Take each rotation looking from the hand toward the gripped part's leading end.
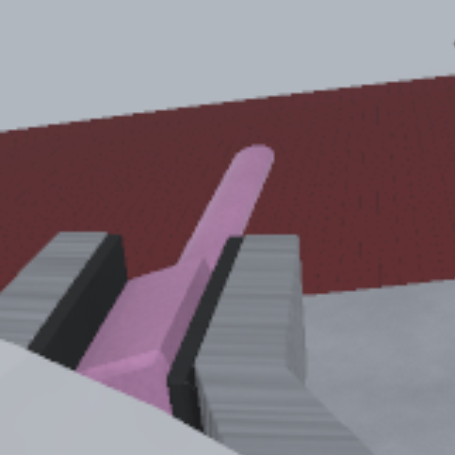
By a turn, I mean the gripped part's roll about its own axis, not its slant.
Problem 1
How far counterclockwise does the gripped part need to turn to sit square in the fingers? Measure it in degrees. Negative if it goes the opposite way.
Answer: -20
